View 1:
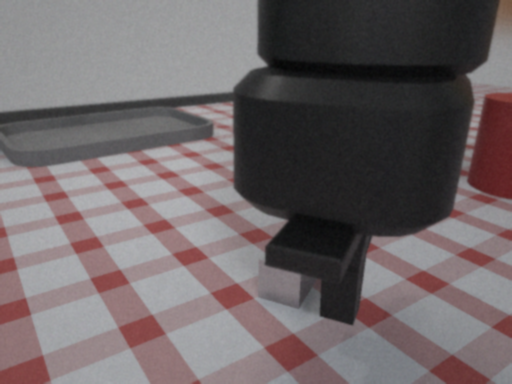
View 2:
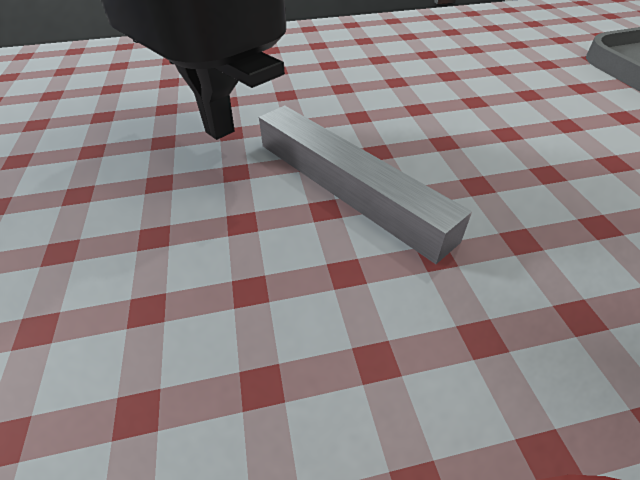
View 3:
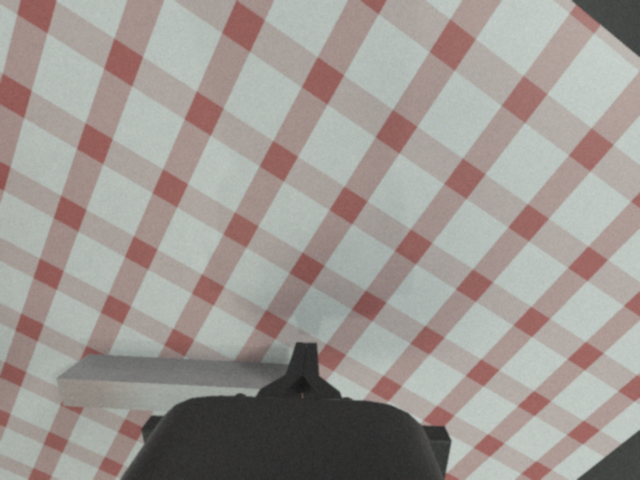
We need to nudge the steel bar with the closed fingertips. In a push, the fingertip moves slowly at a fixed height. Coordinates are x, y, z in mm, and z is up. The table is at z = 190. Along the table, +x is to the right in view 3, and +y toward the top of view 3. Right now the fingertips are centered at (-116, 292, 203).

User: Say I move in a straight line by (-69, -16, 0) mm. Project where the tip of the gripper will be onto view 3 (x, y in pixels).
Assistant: (184, 374)

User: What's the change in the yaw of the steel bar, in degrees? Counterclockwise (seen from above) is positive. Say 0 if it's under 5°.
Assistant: 0
